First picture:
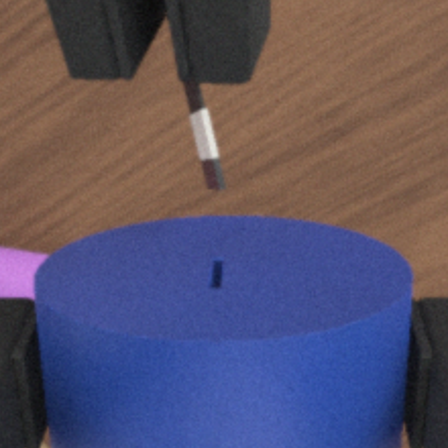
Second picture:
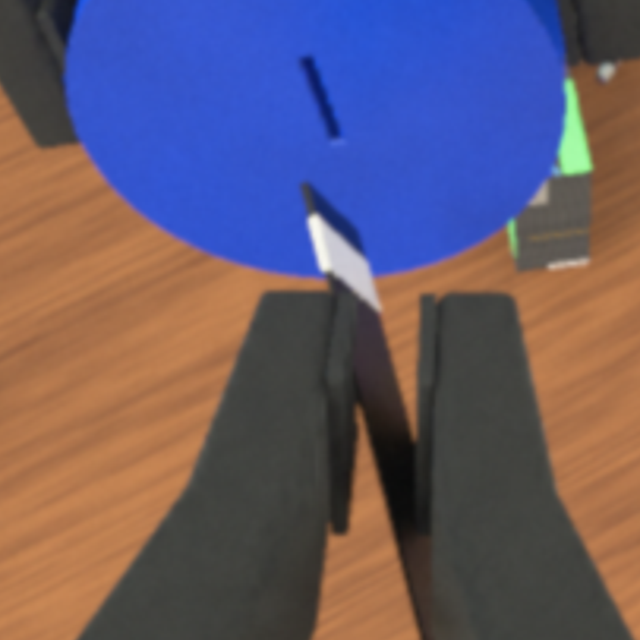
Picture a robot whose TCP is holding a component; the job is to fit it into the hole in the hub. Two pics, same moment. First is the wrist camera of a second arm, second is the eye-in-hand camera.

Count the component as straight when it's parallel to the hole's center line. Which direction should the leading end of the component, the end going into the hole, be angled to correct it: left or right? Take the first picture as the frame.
left
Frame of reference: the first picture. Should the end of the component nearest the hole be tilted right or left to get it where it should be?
left
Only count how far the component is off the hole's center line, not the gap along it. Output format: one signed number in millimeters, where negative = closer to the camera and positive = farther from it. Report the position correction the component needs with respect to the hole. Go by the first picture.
-5
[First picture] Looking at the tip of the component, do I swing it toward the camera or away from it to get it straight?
Away
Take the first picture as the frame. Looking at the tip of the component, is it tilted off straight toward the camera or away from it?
Toward
